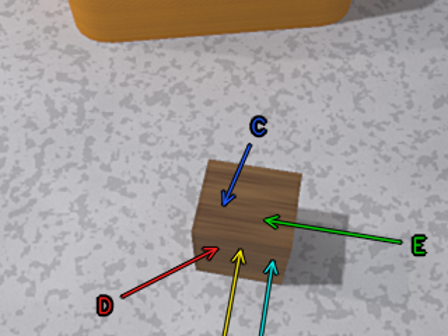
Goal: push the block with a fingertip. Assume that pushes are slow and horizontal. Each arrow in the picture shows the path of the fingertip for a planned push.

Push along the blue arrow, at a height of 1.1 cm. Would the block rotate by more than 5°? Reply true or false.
true

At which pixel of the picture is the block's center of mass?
(246, 224)
